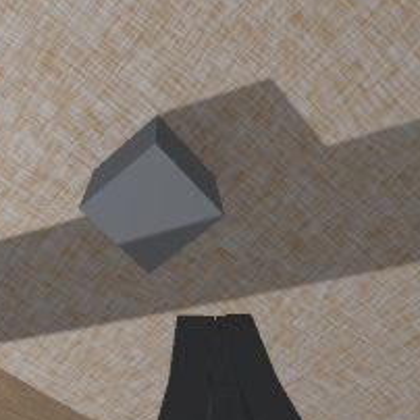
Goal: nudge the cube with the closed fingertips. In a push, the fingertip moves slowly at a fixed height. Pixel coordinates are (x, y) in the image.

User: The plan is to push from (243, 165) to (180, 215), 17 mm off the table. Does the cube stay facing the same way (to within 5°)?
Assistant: No

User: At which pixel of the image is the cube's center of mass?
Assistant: (153, 191)
